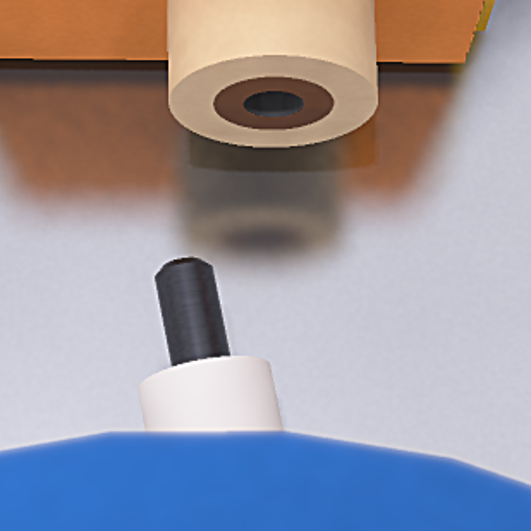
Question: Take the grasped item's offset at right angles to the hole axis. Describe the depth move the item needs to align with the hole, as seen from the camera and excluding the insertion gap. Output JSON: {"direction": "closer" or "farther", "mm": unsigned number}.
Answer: {"direction": "closer", "mm": 1.1}
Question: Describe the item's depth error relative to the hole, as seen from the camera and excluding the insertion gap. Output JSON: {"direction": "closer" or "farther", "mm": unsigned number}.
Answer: {"direction": "farther", "mm": 1.1}
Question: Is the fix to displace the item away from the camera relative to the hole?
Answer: No
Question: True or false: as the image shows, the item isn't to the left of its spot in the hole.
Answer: False
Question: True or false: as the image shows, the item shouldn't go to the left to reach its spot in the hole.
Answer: True
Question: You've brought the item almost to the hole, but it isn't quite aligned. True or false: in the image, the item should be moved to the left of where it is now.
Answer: False
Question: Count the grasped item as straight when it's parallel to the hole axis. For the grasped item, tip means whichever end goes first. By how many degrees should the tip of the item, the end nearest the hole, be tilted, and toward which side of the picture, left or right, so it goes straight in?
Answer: 9.8° to the right
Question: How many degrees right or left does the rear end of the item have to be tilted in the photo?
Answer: 9.8° left.
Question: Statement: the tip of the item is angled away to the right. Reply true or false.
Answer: false
